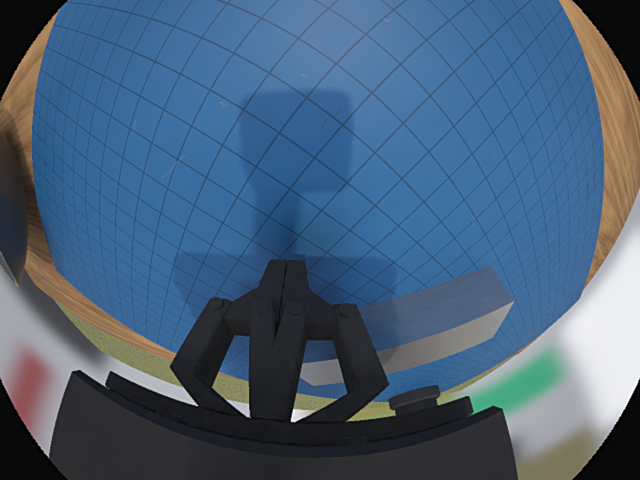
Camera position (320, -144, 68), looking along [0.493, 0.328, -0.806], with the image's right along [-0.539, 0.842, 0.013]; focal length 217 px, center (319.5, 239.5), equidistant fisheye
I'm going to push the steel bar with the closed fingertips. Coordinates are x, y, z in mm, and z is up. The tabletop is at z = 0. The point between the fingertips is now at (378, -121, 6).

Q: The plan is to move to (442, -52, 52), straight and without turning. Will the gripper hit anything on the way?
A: Yes.
